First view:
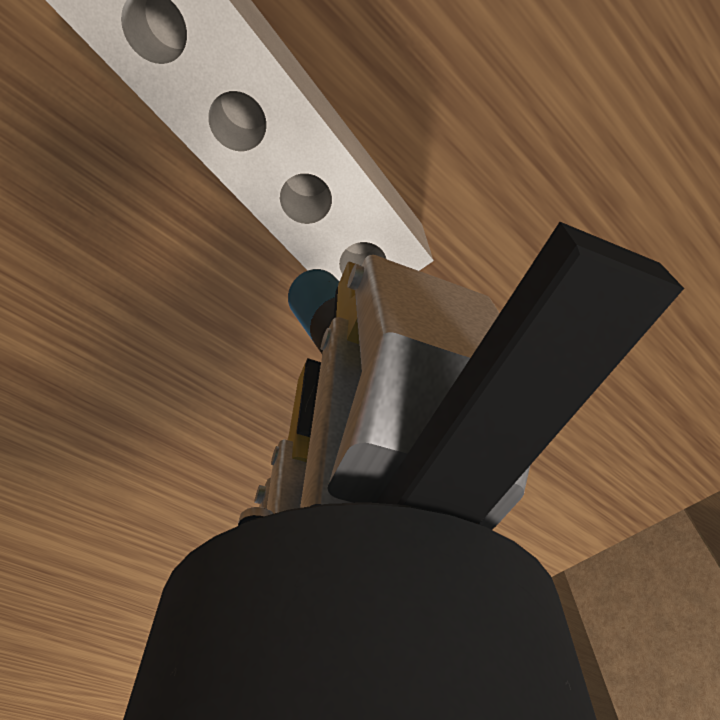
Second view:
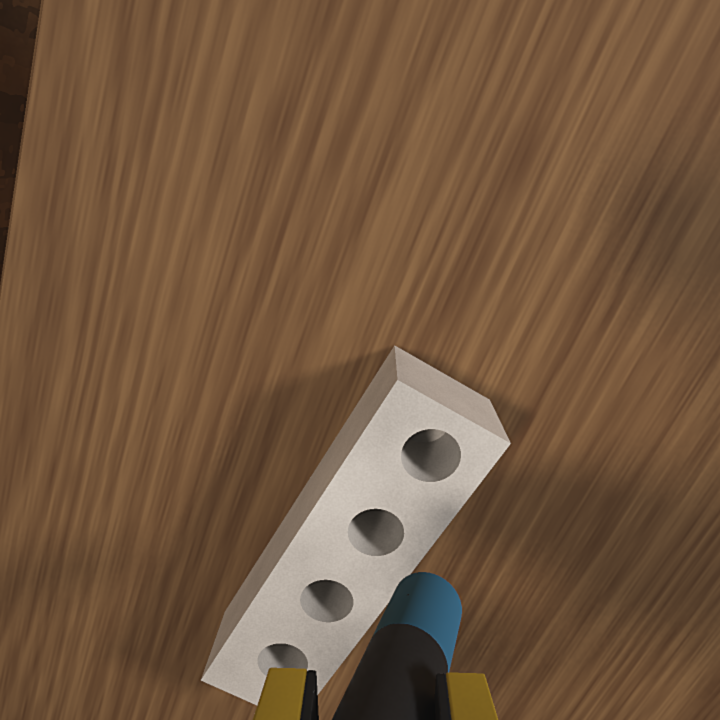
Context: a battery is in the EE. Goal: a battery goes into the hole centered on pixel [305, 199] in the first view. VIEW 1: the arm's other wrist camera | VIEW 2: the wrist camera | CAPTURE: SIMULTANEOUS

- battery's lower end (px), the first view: (314, 295)
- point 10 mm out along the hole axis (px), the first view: (305, 210)
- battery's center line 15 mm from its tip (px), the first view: (328, 312)
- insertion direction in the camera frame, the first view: [-0.05, -0.62, 0.78]
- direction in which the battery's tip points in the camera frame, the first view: [-0.36, -0.45, 0.82]
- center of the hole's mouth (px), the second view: (375, 532)
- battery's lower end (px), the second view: (427, 604)
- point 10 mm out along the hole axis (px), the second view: (375, 552)
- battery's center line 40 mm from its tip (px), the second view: (390, 709)
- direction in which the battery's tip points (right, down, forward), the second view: [0.30, -0.08, 0.95]
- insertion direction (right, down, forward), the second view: [0.03, -0.33, 0.94]
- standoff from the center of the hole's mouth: 42 mm
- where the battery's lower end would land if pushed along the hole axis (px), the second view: (417, 511)
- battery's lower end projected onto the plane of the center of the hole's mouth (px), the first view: (316, 239)
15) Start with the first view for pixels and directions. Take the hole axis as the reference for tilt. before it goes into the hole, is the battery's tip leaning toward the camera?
no
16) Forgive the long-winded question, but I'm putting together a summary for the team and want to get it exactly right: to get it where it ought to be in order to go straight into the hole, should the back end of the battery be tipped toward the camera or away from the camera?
Away
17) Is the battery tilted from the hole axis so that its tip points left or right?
left
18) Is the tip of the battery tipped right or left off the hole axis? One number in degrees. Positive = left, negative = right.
18
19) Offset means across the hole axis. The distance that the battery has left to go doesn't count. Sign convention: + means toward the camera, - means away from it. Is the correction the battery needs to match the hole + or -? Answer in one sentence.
The correction is +.
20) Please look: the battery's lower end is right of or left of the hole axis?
right
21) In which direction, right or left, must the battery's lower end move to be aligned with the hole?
left
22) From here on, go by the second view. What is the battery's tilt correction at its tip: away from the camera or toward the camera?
The tip needs 15° toward the camera.
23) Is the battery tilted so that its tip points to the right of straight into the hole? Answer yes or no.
yes
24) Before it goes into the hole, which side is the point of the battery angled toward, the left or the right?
It's angled toward the right.
